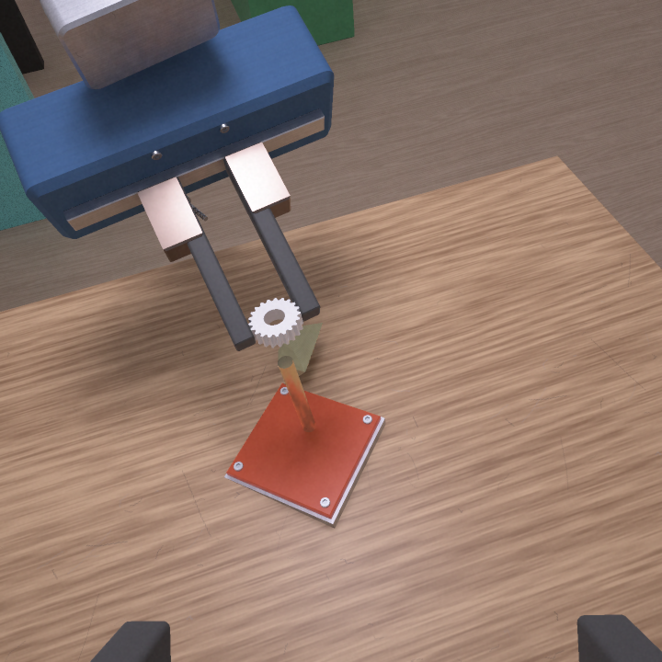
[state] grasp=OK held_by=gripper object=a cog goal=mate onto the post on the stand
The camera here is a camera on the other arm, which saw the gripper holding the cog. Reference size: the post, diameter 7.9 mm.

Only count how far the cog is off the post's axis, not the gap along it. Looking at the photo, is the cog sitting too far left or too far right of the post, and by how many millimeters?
Too far right, 2.3 mm
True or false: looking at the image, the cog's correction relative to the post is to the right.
False
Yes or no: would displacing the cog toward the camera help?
No
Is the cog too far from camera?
No
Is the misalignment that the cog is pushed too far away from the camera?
No
